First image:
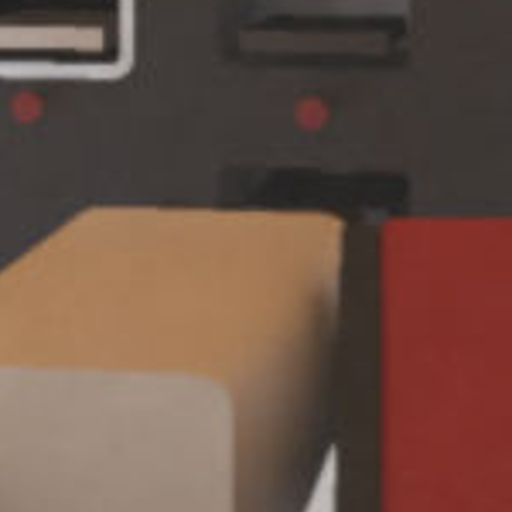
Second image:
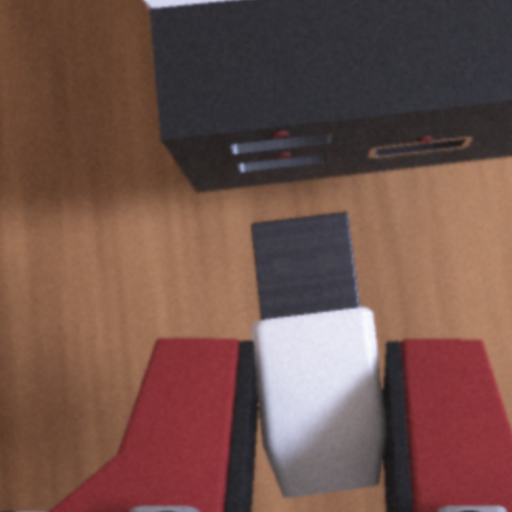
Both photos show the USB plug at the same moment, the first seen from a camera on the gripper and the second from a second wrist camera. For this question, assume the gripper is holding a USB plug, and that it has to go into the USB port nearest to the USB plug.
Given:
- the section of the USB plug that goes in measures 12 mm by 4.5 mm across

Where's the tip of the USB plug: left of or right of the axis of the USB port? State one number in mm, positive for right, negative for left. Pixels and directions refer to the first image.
-1.2

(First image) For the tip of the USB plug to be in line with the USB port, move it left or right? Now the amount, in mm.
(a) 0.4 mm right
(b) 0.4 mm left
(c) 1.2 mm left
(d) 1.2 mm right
d
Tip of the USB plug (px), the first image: (263, 243)
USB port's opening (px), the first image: (311, 206)
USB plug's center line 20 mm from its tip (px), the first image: (171, 361)
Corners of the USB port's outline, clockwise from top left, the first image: (216, 164), (409, 170), (408, 249), (216, 242)
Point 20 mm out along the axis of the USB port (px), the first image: (245, 295)
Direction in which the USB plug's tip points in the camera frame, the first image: [0.13, -0.03, 0.99]
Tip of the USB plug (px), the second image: (299, 219)
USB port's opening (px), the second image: (281, 143)
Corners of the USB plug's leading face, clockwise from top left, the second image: (250, 222), (348, 210), (347, 217), (252, 228)
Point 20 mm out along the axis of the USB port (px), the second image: (299, 302)
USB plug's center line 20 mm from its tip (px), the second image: (318, 383)
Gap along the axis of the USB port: 9.9 mm
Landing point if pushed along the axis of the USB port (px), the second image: (290, 142)
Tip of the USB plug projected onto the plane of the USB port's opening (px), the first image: (293, 205)
